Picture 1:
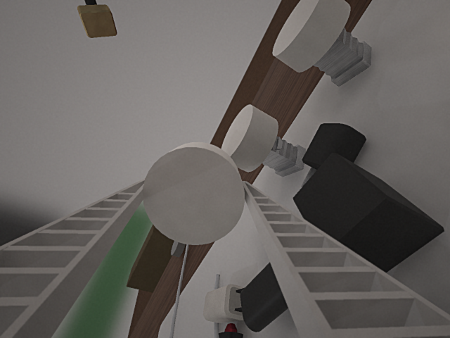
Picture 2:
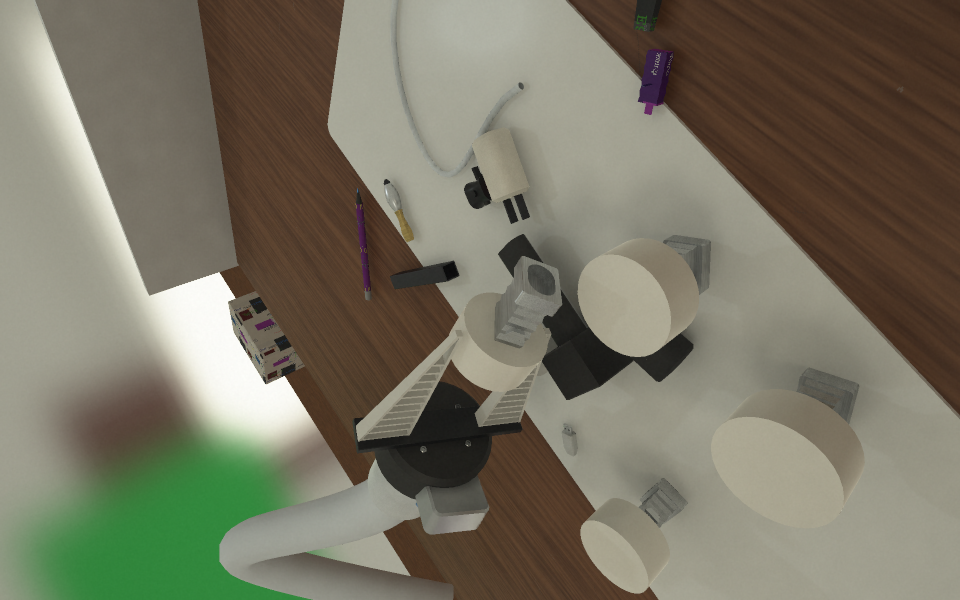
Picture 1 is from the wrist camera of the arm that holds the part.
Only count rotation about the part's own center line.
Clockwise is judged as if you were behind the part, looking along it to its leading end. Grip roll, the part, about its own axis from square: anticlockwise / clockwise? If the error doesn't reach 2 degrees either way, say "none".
Anticlockwise
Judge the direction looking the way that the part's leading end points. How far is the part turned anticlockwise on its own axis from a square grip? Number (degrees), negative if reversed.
20.5
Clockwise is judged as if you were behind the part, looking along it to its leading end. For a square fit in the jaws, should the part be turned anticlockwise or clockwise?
Clockwise
